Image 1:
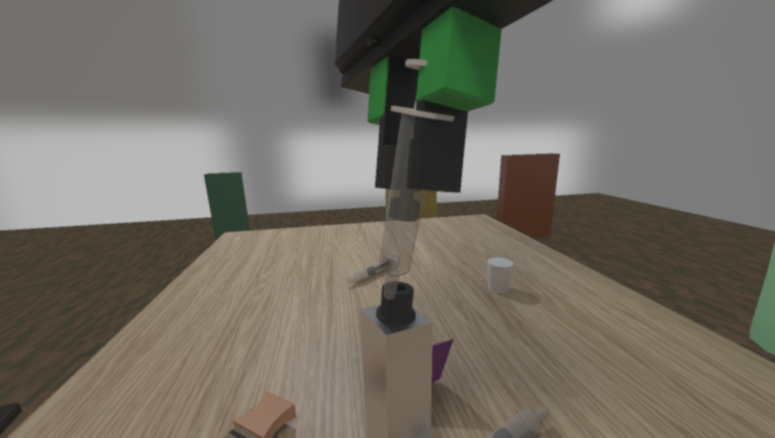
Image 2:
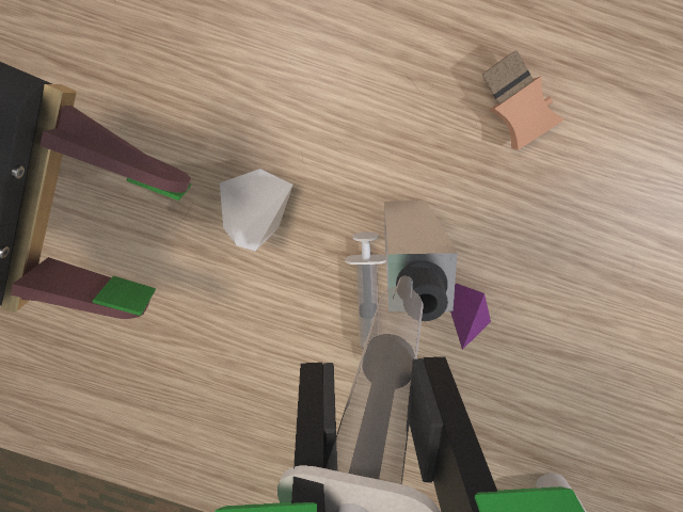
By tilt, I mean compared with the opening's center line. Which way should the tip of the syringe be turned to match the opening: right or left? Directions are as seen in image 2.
Left
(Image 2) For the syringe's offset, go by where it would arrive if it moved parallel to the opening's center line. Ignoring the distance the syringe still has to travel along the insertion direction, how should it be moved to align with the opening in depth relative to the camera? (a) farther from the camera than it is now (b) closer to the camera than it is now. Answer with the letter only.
a
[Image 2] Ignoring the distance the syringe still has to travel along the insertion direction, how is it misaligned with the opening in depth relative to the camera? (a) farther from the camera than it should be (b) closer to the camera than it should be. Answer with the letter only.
b
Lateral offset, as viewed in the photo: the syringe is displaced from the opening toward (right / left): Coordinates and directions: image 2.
Left
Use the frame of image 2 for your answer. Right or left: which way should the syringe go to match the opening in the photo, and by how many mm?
Right, 5.4 mm
